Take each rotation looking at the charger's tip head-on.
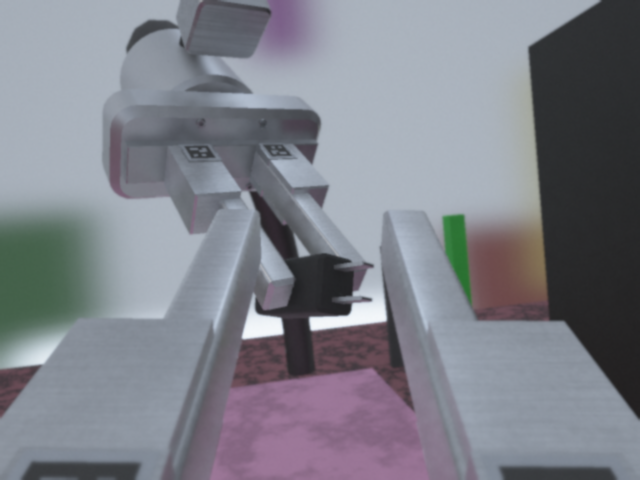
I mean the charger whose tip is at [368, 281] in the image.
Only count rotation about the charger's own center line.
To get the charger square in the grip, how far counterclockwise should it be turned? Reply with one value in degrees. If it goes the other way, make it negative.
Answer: 17.5
